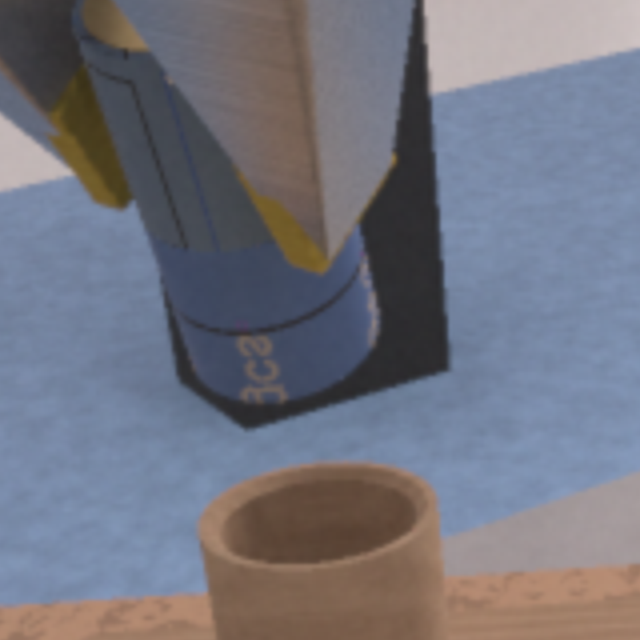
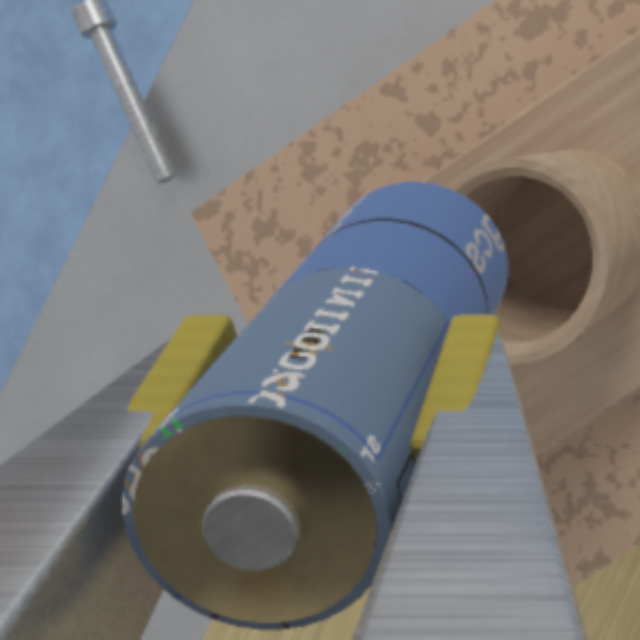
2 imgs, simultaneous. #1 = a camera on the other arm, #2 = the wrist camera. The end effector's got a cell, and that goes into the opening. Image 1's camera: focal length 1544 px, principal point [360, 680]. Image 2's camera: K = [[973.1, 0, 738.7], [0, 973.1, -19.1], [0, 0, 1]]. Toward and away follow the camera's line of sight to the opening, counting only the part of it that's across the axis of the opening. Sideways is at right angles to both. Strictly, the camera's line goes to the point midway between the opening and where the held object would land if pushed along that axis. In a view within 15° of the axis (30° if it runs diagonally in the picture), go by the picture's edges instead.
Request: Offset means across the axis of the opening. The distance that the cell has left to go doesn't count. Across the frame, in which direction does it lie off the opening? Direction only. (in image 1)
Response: left
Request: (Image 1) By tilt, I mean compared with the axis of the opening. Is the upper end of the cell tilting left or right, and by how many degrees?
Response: Left, 6.7 degrees
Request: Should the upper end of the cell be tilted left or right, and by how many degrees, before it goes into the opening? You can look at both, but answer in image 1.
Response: Right, 6.7 degrees
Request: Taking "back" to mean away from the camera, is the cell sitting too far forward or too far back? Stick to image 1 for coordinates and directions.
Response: too far back
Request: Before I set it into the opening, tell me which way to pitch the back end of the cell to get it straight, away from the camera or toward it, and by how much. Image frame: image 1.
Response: Away from the camera by 20.3°
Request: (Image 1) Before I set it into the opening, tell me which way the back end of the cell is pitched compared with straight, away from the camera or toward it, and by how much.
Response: Toward the camera by 20.3°
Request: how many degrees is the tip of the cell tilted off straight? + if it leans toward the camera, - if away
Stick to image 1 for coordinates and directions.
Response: -20.3°
